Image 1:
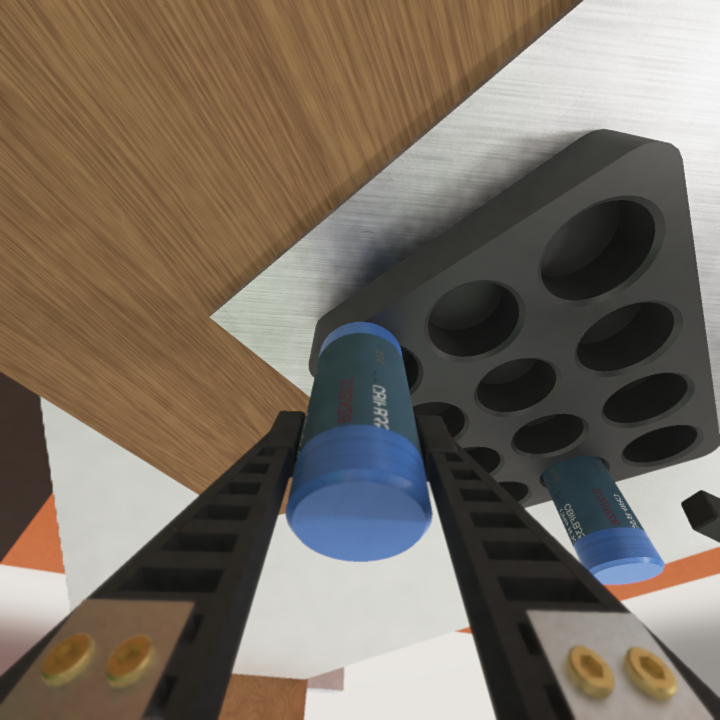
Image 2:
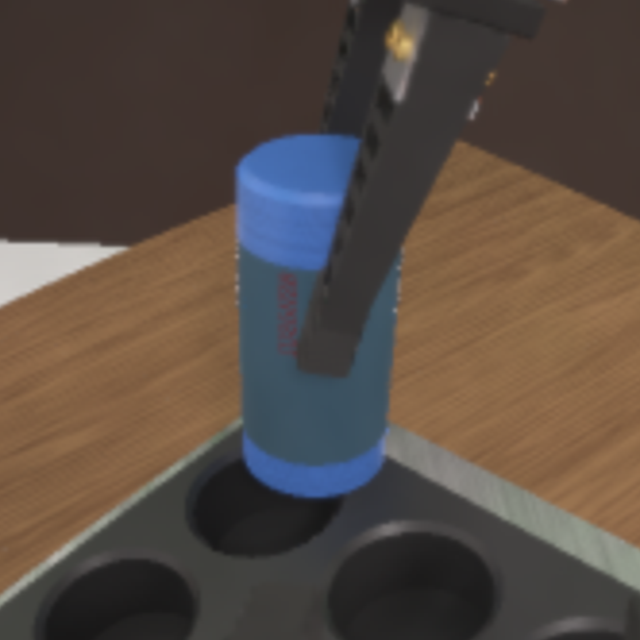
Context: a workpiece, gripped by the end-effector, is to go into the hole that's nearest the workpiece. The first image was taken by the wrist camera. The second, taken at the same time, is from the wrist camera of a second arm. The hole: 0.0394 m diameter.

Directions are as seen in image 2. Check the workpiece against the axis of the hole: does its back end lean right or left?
Right

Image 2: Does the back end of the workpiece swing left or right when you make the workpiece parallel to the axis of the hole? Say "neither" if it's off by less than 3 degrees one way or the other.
Left

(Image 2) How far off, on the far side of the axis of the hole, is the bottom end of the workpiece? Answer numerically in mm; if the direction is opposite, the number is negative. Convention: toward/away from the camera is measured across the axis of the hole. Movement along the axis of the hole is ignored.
9

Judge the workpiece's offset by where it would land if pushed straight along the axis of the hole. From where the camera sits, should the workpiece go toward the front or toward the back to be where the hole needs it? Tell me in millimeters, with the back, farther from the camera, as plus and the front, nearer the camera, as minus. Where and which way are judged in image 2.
-9 mm

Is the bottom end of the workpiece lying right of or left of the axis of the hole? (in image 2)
Right

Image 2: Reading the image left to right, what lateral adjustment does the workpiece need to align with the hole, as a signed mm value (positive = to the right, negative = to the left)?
-15 mm
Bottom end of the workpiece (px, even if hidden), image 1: (360,357)
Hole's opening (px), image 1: (379,376)
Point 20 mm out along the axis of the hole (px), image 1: (381,406)
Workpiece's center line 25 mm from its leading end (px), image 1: (360,389)
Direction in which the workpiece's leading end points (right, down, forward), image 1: [0.01, -0.52, 0.85]
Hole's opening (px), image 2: (264,495)
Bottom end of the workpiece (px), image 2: (314,453)
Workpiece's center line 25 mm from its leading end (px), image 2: (315,377)
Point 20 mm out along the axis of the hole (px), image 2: (249,438)
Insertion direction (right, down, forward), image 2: [0.03, 0.74, 0.67]
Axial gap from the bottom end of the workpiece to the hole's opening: 3 mm
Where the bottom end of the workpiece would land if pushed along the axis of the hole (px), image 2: (315,461)
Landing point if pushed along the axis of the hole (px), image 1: (360,353)

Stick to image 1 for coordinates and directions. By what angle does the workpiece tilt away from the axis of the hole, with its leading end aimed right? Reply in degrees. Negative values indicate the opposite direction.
0

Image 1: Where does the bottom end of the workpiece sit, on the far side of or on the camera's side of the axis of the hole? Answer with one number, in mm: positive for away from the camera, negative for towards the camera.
-15

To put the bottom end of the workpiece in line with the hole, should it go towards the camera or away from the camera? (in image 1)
Away

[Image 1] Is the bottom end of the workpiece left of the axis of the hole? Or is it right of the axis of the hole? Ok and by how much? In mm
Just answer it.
9 mm left

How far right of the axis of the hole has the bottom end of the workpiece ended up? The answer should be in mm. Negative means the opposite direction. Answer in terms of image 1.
-9
